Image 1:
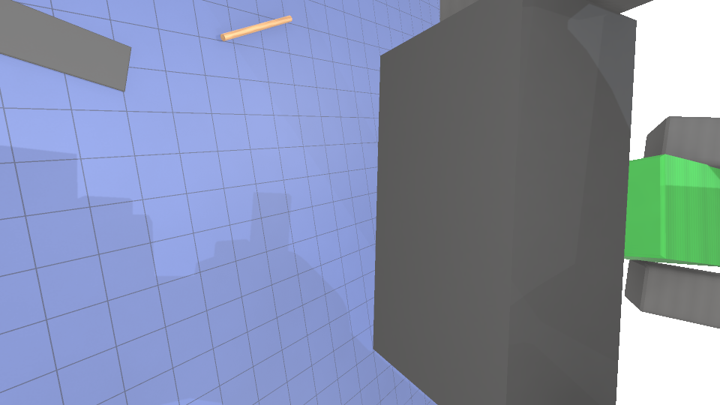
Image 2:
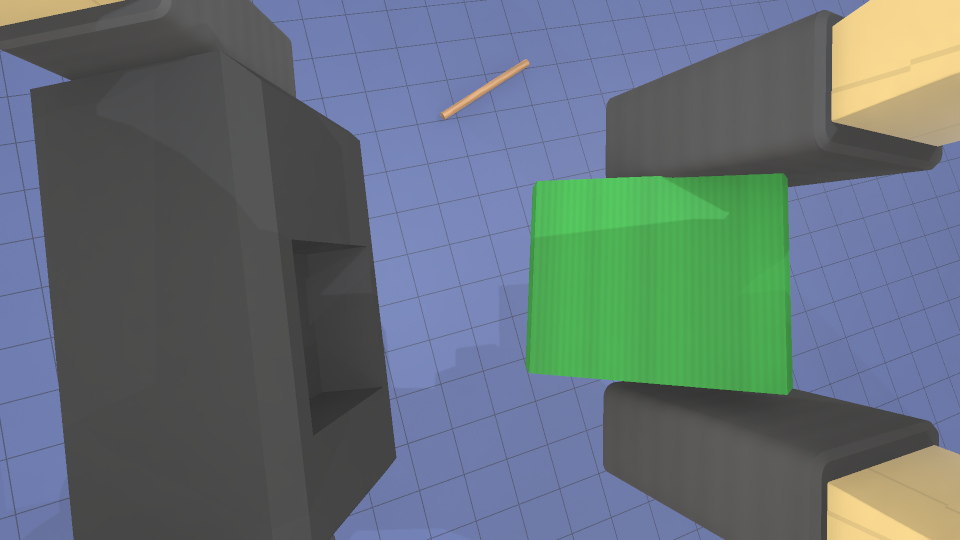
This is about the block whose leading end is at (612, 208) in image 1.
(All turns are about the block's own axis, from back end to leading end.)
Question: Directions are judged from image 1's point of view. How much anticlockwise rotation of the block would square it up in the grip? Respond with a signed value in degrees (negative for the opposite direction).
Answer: -8

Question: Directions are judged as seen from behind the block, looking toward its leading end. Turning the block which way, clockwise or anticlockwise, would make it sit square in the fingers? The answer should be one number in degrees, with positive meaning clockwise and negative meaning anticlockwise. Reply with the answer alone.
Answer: -8

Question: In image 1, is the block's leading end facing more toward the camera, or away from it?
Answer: Toward

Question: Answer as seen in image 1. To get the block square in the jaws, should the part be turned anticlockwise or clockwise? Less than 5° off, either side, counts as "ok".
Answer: Clockwise
